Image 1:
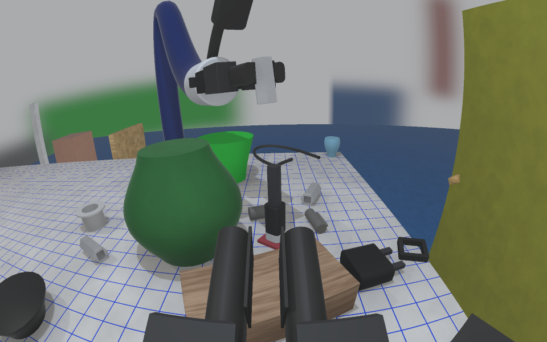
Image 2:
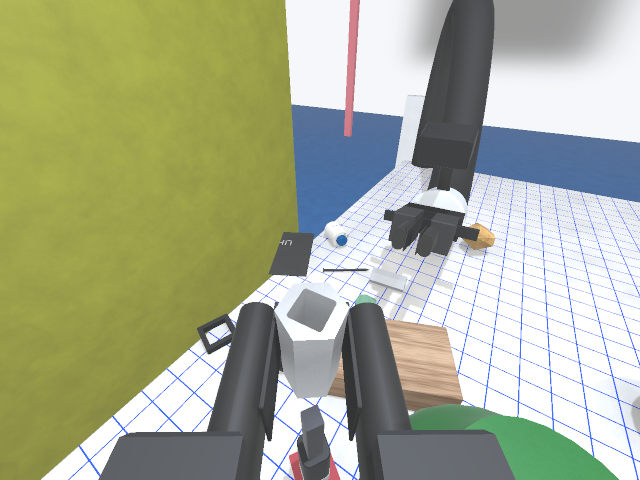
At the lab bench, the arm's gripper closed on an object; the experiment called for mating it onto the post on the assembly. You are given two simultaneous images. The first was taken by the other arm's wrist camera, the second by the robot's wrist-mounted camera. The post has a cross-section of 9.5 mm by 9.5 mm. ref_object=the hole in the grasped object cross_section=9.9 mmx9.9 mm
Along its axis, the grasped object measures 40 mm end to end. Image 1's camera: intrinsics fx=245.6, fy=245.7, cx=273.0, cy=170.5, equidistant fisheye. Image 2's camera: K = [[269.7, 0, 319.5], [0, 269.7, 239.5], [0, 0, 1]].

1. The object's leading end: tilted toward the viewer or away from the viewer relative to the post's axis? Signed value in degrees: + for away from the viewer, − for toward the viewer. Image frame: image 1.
-5

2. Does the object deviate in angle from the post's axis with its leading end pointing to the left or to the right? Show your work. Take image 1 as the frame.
Leading end at [267, 103]
30 mm back along its center line: [262, 69]
If it were straight, that would be at [266, 68]
The difference has a component of 3.3 px to the left
At about 1.17 px/mm, that's 3.3 / 1.17 = 2.8 mm
Its upper end leans asin(2.8 / 30) = 5° that way, so its leading end points to the right
=> Right

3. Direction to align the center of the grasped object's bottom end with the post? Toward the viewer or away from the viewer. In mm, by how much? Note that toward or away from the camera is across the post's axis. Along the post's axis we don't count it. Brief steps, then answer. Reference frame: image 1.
Image 1: leading end at [267, 103], post at [273, 165]
Image 2: leading end at [310, 371], post at [312, 417]
Let g be the gap along the axis, d the offset away from image 1's camera, and s the offset to the right in image 1
s ≈ -4.3 mm
In image 1 it looks 53.7 mm out along the axis: 0.95 g + 0.33 d = 53.7
In image 2 it looks 13.5 mm out along the axis: 0.36 g - 0.76 d + 0.54 s = 13.5
Solving: g = 54.7 mm, d = 5.1 mm
=> 5.1 mm toward
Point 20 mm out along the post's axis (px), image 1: [273, 143]
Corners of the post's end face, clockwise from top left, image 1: [266, 166], [272, 163], [281, 164], [275, 167]
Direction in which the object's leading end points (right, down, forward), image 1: [0.12, 0.96, 0.26]
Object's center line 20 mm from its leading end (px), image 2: [311, 345]
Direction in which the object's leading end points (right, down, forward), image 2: [-0.03, 0.74, 0.68]
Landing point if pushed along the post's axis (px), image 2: [313, 433]
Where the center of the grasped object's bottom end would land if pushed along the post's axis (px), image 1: [269, 163]

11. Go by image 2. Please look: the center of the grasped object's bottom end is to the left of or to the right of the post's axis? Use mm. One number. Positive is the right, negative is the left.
0.3
